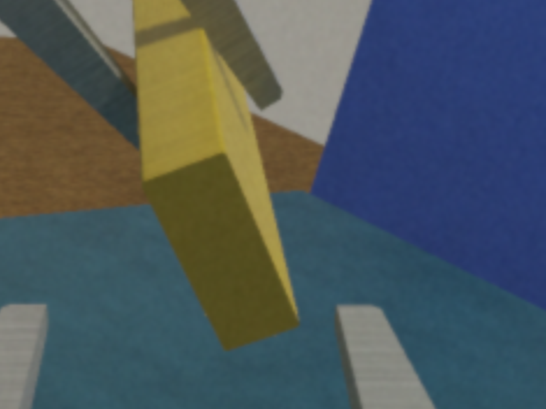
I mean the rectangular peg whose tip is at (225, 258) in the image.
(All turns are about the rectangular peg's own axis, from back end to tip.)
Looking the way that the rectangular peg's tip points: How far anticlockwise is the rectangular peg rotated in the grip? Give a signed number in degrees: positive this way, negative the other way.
12.3
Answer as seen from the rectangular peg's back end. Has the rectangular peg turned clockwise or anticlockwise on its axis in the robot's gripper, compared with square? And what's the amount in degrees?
anticlockwise, 12.3°
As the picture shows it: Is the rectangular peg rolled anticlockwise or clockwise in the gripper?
clockwise
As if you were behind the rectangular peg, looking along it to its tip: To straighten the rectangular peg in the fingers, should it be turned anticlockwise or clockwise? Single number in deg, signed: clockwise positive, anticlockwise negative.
12.3
